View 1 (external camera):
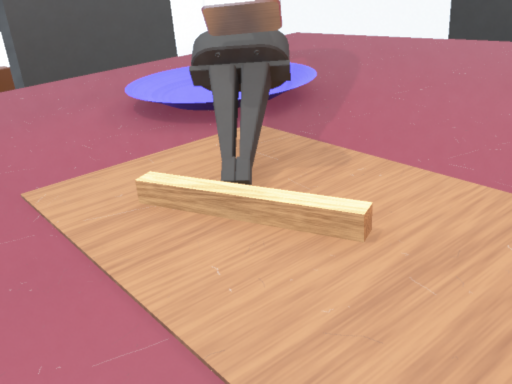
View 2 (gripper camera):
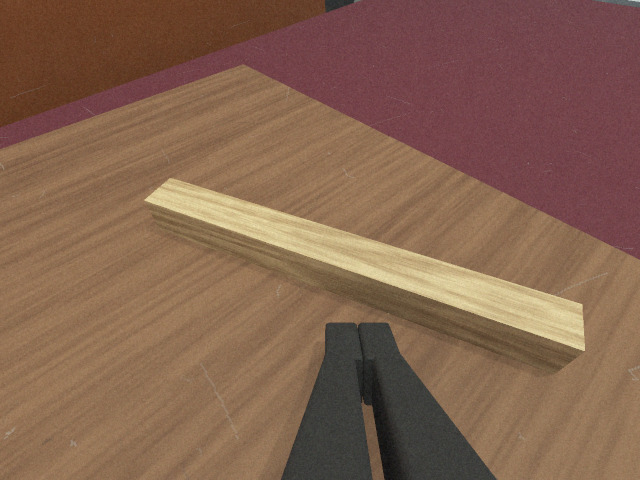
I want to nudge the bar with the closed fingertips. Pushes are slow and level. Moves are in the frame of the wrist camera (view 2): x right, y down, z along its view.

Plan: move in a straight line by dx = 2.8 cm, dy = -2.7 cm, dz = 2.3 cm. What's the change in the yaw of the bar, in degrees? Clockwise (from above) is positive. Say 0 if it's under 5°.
-18

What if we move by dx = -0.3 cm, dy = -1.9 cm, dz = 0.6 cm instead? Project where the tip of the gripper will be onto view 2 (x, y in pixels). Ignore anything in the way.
[347, 287]
